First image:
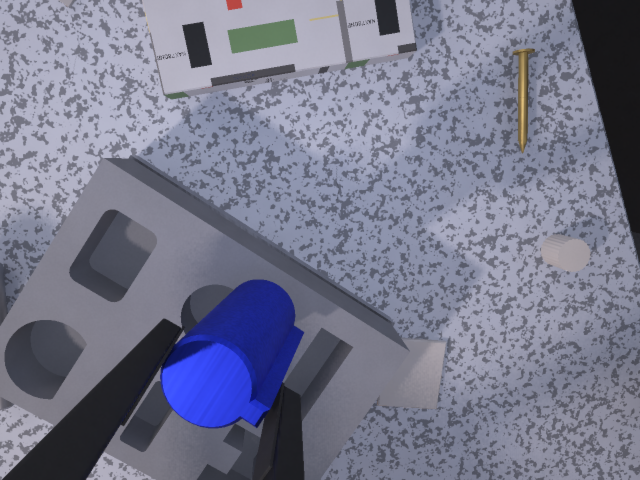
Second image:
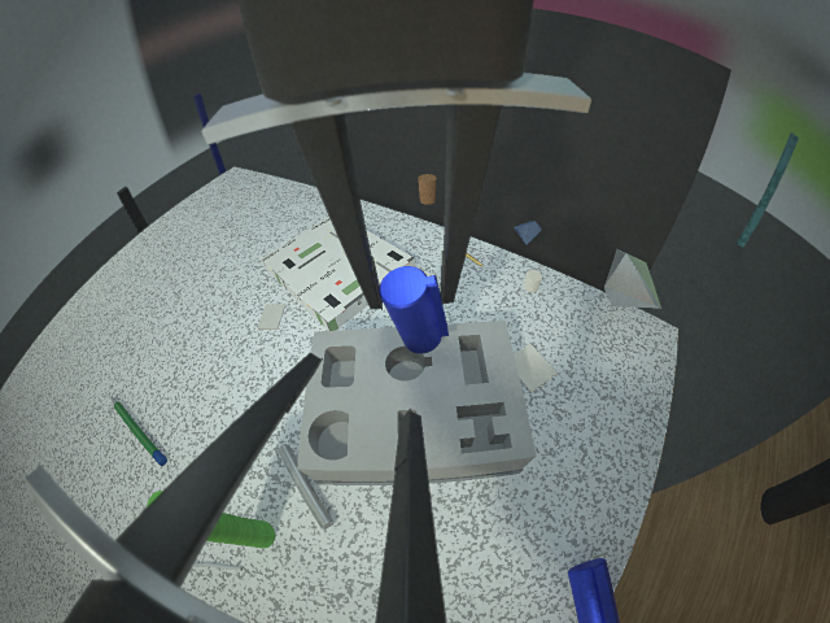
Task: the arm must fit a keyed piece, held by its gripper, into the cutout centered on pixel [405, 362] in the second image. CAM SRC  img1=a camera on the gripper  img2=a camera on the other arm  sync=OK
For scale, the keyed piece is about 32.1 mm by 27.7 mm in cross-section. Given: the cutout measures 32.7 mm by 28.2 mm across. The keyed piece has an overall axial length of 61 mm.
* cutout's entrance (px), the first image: (215, 318)
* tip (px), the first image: (261, 312)
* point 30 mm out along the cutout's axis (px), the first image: (204, 344)
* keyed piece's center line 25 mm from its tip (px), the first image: (243, 335)
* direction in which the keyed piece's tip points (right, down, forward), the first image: [0.13, -0.18, 0.98]
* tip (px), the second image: (422, 336)
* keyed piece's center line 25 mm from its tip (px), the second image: (415, 318)
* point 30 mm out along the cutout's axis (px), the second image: (402, 338)
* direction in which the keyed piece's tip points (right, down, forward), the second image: [0.17, 0.51, 0.84]
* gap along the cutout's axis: 10.1 mm
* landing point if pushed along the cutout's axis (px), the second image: (422, 344)
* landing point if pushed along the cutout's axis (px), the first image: (262, 305)
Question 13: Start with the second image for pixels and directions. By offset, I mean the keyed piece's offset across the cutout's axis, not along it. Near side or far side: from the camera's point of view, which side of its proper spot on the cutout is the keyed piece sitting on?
Far side
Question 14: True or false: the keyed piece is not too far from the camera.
False
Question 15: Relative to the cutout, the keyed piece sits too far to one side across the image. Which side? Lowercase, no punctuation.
right
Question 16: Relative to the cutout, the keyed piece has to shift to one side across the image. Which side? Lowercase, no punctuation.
left
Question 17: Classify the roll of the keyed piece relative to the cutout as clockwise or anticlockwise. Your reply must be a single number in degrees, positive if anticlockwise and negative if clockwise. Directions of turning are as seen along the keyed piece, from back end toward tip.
1
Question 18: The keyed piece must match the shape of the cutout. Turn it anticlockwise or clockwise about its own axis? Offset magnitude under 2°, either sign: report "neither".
neither
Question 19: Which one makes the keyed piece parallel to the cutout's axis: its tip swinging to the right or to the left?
left
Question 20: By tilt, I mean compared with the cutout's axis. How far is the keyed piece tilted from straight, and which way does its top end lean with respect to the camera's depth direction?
8 degrees, top end toward the camera
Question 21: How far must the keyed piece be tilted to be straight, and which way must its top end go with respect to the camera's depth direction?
8 degrees, top end away from the camera
